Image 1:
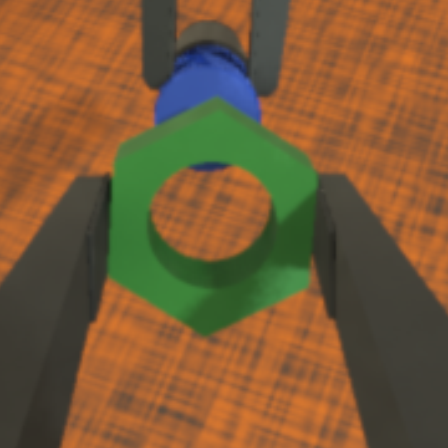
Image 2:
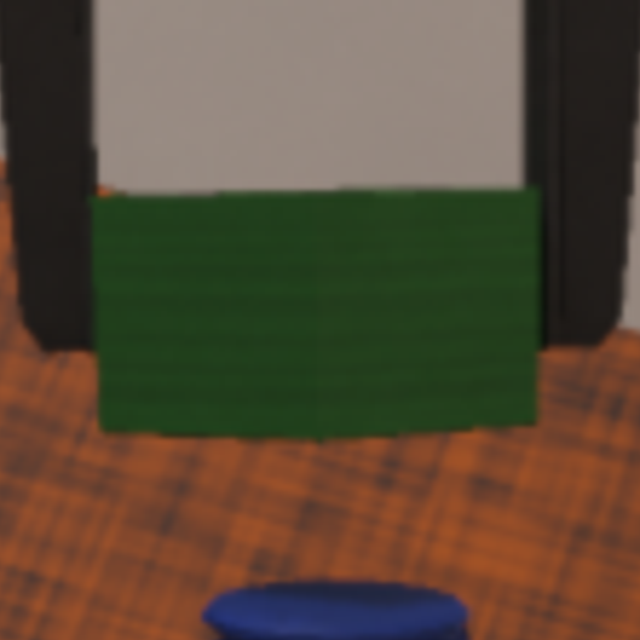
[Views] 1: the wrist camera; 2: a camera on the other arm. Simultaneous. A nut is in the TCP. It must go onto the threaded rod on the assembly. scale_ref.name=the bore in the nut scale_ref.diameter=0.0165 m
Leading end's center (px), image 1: (210, 201)
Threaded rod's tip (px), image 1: (207, 119)
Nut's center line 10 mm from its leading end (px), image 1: (211, 219)
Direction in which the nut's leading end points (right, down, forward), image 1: [-0.04, -0.18, 0.98]
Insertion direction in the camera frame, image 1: [-0.02, -0.14, 0.99]
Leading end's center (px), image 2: (320, 419)
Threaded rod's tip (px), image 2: (336, 602)
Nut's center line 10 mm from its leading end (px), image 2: (316, 252)
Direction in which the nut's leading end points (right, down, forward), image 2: [0.02, 0.98, 0.18]
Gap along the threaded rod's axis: 9.3 mm
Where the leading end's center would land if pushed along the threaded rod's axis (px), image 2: (320, 570)
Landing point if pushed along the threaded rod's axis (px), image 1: (210, 189)

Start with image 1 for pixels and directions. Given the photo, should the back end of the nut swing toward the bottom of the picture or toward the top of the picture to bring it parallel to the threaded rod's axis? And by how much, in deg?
2° up

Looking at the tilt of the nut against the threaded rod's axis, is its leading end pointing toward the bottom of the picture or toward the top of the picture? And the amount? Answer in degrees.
2° up

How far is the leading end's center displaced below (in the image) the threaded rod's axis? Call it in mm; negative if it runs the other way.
10.3

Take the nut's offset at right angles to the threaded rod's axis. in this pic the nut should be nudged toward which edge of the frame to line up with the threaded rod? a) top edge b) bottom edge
a
